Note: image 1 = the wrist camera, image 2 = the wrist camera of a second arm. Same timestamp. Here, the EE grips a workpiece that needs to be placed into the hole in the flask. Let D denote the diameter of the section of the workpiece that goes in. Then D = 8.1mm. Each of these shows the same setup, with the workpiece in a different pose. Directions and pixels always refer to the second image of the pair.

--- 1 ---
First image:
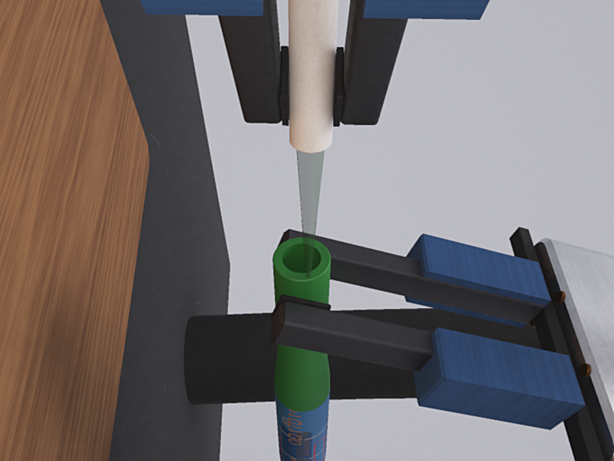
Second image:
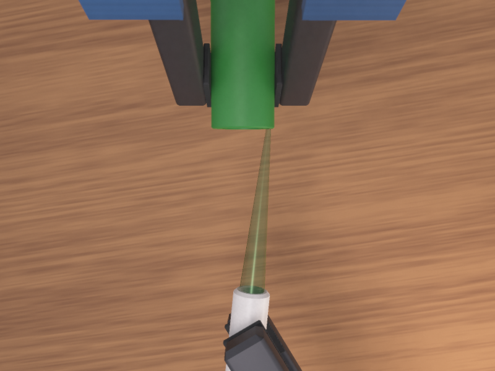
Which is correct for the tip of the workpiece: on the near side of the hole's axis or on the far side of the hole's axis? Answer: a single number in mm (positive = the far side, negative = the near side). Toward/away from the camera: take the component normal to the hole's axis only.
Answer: -2.1
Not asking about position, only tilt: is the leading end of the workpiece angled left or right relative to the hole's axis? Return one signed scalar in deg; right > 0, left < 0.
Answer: 6
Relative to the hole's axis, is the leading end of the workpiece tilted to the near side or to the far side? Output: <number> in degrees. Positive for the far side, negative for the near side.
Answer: 1

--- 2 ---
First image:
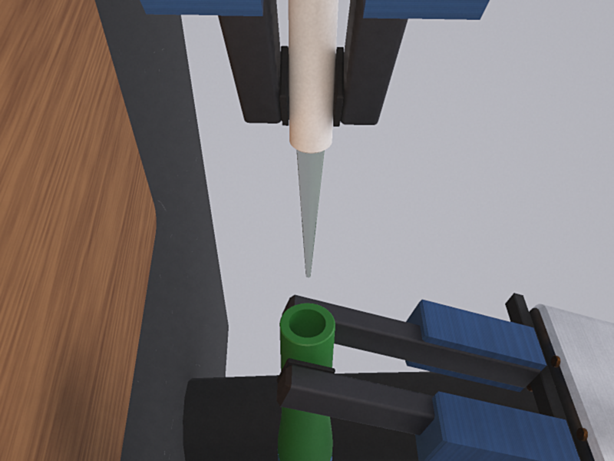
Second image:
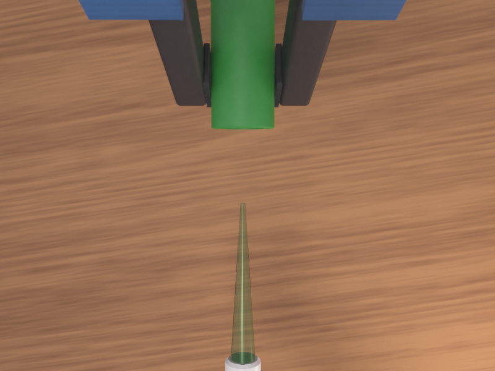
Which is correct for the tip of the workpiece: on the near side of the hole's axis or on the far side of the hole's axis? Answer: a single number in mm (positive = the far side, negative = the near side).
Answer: 0.0
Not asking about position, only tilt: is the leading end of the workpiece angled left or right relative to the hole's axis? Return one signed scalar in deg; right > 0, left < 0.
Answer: 0
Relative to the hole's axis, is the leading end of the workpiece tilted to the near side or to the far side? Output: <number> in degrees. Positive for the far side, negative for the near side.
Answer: 0

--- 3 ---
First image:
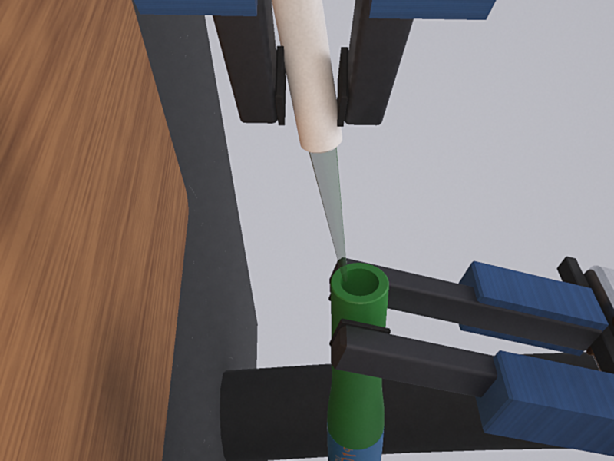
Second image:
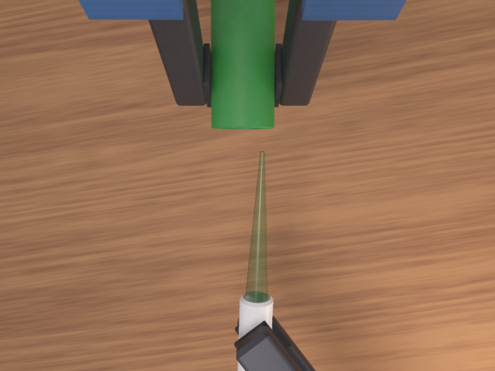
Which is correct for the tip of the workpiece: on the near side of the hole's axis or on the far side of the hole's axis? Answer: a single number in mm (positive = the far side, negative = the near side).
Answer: 5.3
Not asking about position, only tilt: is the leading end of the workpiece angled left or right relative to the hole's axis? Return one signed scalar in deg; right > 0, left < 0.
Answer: 2
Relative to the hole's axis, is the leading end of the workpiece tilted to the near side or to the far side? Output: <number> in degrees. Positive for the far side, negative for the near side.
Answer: -7
